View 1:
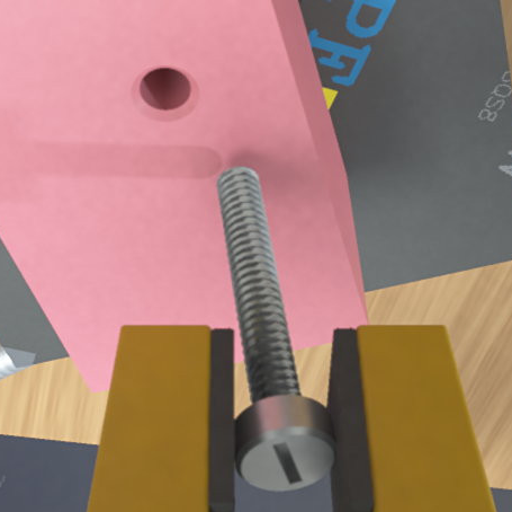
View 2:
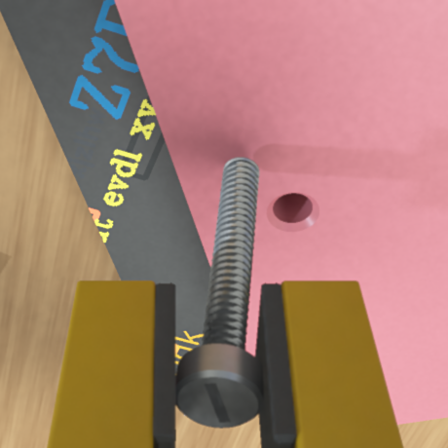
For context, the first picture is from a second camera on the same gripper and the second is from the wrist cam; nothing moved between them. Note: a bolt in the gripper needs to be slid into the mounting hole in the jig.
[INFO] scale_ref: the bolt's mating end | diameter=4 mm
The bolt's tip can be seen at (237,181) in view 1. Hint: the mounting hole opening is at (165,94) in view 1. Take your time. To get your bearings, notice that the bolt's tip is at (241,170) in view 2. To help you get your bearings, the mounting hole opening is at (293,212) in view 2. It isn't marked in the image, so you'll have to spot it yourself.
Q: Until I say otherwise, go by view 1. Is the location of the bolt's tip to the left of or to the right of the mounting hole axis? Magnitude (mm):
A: Right, 6.2 mm
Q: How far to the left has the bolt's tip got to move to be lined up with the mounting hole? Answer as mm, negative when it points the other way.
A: 6.2
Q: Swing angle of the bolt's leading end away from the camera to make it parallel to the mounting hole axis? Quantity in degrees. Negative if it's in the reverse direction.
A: 0.3
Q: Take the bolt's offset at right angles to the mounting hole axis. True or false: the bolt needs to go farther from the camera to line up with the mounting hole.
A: False
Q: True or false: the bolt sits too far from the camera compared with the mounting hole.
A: True
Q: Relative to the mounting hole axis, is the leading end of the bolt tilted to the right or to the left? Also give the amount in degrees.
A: Left, 4.7°
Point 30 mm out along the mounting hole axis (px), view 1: (161,352)
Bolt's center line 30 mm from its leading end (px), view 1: (284,447)
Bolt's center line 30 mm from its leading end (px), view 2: (219,389)
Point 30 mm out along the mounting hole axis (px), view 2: (311,427)
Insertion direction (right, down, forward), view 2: [0.03, -0.70, 0.72]
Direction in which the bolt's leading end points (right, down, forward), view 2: [0.11, -0.69, 0.72]
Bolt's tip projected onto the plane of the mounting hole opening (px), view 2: (241,155)
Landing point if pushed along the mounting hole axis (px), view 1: (236,163)
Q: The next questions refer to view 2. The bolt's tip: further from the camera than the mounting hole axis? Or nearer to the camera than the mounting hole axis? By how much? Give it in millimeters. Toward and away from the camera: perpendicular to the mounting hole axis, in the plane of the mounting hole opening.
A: Nearer, 8.5 mm
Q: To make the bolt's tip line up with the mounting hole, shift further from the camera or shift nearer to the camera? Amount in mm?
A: Further, 8.5 mm
